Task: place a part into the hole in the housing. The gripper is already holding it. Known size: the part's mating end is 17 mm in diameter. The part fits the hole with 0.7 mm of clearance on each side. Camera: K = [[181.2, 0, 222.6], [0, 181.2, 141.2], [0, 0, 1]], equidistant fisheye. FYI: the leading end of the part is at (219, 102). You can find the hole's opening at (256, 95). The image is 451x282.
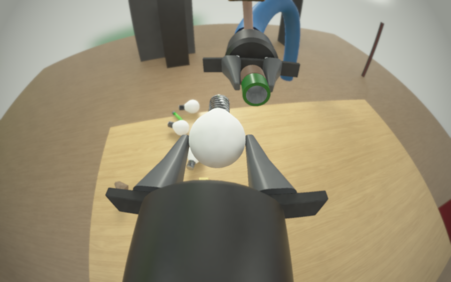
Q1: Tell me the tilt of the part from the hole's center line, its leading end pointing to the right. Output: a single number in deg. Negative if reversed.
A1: 1
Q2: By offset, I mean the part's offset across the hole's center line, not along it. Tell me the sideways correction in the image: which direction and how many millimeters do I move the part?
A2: Right, 31 mm
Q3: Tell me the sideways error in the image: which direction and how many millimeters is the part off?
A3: Left, 31 mm
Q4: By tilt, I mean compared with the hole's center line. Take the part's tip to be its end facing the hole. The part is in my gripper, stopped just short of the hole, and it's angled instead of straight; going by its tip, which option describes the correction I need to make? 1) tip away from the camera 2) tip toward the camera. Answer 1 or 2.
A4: 1
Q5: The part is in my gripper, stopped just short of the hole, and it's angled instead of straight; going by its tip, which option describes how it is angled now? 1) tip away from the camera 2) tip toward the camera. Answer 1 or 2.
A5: 2
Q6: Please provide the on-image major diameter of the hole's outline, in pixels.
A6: 21 px
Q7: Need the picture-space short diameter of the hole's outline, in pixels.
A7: 18 px
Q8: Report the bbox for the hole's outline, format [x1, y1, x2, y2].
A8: [246, 85, 267, 103]
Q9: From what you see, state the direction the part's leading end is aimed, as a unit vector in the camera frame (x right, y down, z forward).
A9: [0.03, -0.80, 0.60]
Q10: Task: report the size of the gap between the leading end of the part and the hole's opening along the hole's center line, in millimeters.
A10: 8 mm
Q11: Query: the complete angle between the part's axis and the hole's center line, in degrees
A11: 6°
